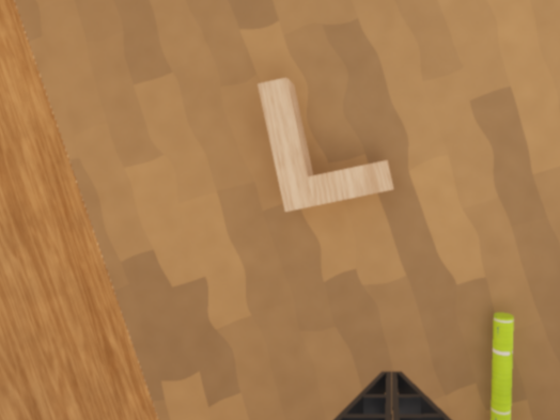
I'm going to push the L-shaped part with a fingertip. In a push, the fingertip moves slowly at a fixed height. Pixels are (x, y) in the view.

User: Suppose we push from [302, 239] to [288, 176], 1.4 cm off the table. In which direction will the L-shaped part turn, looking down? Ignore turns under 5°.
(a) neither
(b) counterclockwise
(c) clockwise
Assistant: c
